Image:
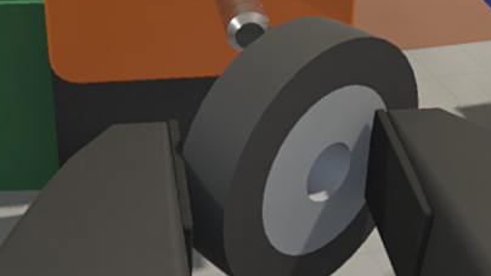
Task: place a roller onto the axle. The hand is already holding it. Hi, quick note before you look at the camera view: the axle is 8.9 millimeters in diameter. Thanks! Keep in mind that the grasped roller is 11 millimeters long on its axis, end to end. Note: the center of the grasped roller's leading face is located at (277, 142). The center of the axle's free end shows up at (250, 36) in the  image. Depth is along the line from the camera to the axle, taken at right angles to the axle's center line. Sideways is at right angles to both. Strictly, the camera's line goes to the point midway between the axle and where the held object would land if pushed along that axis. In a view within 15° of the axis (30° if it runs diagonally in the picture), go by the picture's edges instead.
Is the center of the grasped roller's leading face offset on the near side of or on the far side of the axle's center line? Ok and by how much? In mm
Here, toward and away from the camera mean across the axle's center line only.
1.7 mm to the far side

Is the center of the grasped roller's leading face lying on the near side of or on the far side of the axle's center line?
Far side

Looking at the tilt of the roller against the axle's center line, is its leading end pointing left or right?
Left

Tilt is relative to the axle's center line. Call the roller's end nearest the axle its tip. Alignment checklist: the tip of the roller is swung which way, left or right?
left

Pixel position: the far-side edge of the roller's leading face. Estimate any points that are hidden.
(298, 229)

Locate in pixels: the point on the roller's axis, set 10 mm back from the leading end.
(325, 169)

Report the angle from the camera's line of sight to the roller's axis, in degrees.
55

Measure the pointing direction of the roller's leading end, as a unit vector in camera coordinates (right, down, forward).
[-0.60, -0.33, 0.73]

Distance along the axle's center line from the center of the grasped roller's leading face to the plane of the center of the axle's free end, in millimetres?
33.4 mm

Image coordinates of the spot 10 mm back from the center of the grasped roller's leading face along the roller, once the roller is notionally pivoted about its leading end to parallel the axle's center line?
(290, 180)

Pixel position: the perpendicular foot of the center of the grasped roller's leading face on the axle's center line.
(286, 130)

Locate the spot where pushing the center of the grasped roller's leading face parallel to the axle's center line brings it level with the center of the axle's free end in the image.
(242, 46)
